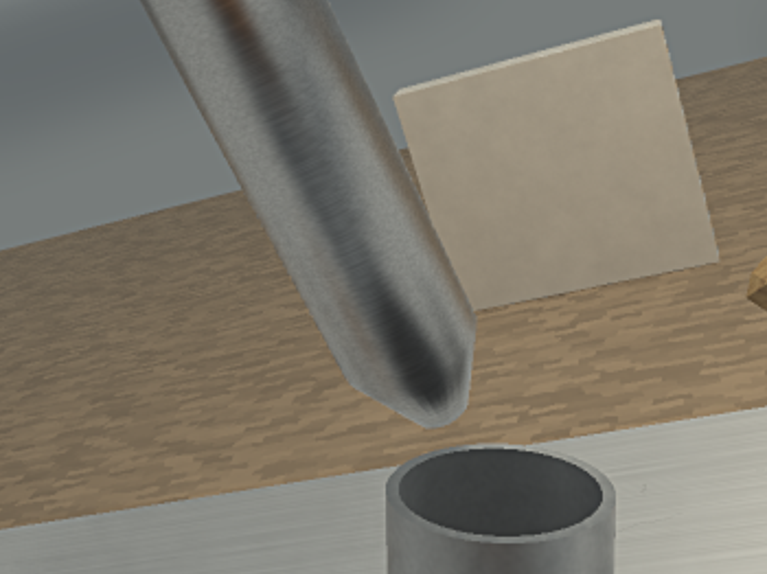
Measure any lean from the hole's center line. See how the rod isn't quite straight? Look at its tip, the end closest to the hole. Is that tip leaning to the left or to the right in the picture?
Right
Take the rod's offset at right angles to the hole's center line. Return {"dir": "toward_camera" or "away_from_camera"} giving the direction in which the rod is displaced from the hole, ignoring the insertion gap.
{"dir": "away_from_camera"}
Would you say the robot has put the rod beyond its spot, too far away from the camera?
Yes
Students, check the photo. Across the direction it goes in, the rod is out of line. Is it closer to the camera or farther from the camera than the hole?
Farther
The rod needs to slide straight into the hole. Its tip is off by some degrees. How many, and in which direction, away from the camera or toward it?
18 degrees, away from the camera.
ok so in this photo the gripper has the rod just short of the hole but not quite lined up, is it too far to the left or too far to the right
too far to the left
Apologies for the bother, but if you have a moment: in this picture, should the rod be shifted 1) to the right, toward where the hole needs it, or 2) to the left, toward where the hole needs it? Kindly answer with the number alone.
1
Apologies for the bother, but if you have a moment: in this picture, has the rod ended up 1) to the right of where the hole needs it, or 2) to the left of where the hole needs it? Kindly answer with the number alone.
2
